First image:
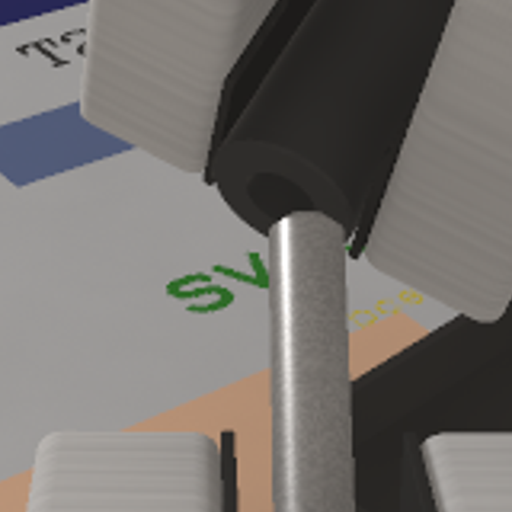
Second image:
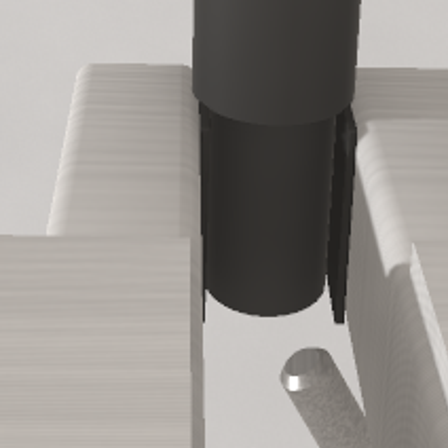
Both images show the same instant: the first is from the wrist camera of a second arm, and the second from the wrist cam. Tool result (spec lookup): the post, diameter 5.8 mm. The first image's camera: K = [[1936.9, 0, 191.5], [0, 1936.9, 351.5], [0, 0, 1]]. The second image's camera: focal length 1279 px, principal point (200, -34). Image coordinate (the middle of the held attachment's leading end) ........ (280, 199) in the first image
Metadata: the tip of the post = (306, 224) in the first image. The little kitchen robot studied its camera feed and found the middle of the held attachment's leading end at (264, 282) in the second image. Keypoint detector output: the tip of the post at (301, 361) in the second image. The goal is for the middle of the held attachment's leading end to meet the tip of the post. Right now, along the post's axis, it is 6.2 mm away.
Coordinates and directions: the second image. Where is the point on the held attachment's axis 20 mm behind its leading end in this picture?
(271, 112)

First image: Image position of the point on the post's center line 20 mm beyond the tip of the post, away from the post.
(300, 13)

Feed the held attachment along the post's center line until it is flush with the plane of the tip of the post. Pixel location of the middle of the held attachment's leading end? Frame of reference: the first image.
(282, 265)

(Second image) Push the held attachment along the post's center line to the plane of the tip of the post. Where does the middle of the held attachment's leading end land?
(289, 325)

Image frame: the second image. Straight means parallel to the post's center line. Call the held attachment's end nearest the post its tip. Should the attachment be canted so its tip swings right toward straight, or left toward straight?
Right

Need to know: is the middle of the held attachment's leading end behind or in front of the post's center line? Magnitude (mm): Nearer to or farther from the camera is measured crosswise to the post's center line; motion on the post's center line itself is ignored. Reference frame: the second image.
6.6 mm behind

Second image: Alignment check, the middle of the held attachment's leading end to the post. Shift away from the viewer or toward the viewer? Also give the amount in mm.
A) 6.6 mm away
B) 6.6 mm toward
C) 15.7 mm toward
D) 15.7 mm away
B
